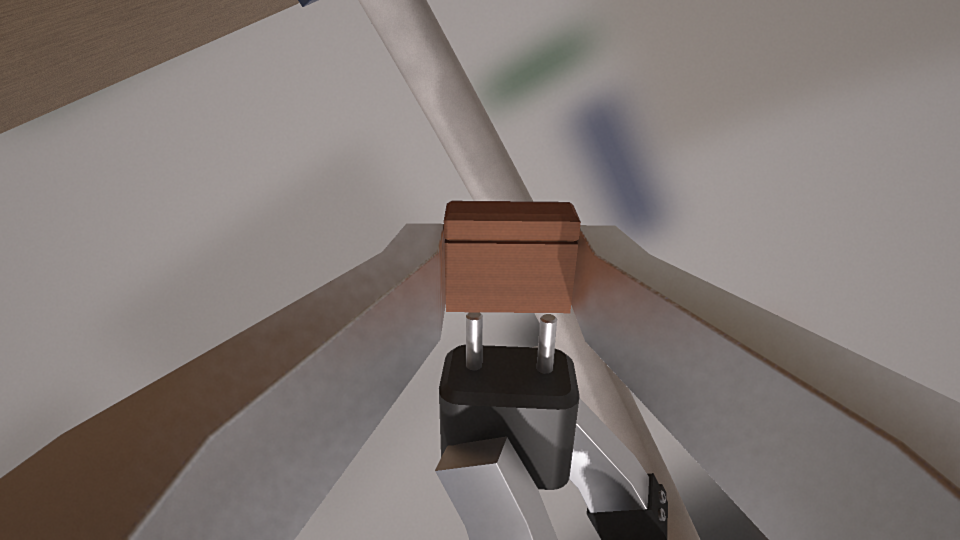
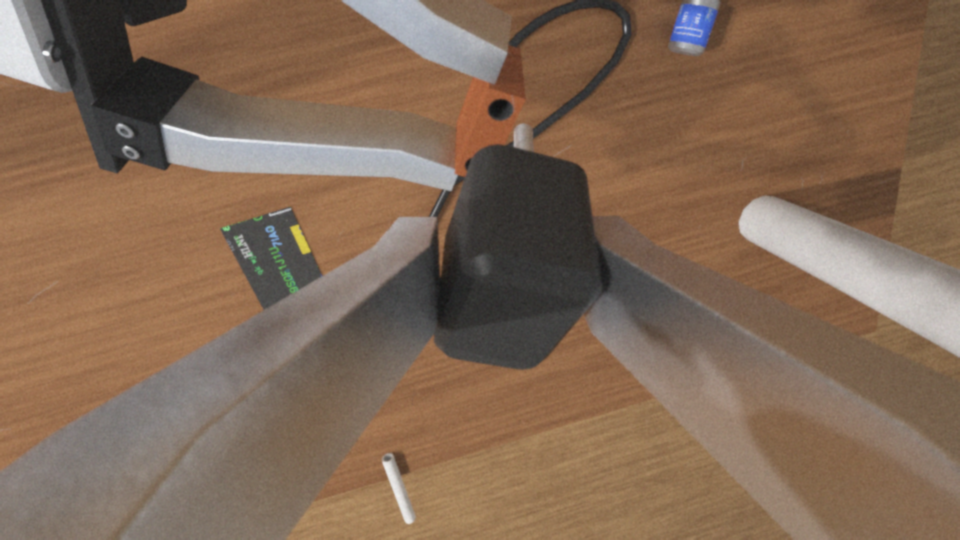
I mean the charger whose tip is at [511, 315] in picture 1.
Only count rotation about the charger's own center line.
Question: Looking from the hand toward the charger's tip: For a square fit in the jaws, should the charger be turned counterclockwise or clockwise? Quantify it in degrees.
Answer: 16 degrees counterclockwise
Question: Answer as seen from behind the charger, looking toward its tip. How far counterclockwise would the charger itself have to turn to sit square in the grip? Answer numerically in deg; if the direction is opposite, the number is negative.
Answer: 16
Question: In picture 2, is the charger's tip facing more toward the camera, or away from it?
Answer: away
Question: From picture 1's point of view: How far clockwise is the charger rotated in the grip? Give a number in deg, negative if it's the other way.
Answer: -16
